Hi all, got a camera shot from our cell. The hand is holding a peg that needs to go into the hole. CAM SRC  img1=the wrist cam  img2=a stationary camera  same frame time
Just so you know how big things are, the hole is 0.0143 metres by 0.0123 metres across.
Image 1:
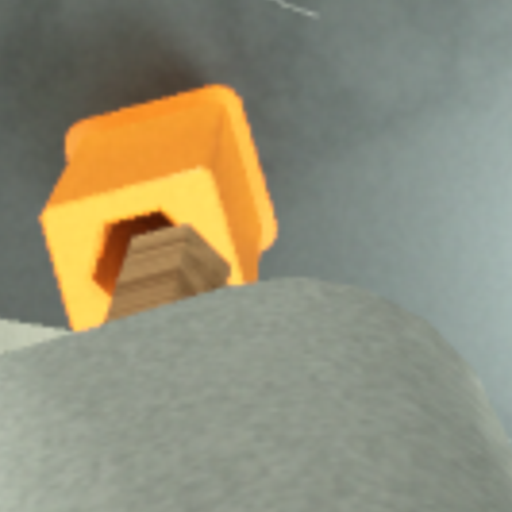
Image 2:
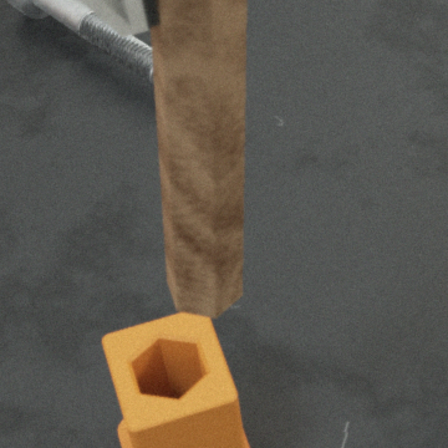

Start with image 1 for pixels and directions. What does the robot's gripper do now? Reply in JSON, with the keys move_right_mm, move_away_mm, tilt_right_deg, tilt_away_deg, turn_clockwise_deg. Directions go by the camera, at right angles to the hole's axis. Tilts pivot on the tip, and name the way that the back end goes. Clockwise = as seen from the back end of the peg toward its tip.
{"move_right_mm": -3.5, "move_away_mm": 11.0, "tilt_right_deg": 0, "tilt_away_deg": 5, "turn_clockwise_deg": 0}

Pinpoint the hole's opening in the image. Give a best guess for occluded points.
(146, 267)

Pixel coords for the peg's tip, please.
(174, 279)

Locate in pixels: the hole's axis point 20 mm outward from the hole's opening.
(126, 333)

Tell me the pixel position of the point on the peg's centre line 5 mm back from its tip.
(171, 293)

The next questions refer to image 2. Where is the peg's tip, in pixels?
(204, 290)

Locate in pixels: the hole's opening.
(168, 366)

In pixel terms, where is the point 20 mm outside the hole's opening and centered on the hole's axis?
(153, 298)

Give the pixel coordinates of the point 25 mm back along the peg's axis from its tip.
(202, 186)

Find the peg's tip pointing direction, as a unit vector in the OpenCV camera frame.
[-0.08, 0.62, 0.78]

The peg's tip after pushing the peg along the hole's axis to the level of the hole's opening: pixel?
(221, 391)

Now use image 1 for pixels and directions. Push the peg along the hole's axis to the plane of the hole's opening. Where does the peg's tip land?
(196, 190)
